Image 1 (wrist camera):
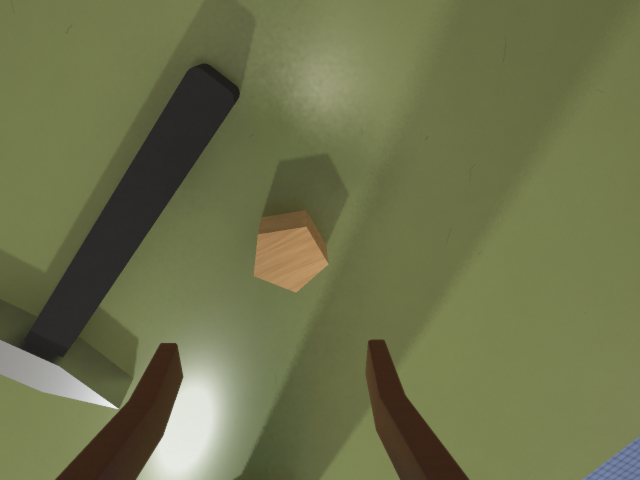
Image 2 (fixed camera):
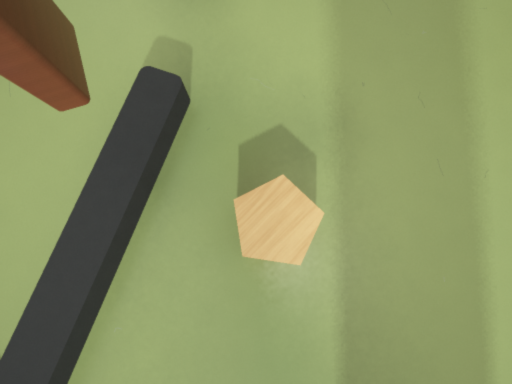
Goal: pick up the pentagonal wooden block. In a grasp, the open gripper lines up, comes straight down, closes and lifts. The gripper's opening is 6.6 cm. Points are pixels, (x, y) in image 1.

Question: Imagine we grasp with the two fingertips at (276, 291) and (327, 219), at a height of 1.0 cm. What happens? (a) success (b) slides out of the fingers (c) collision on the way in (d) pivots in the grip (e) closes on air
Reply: a
